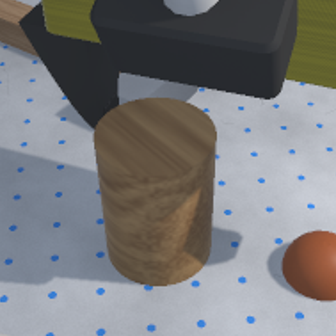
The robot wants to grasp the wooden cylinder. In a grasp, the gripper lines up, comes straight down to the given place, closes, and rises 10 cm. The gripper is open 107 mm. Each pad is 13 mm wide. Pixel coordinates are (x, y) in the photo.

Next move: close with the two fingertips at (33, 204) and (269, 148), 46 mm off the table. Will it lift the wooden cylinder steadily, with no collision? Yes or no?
Yes
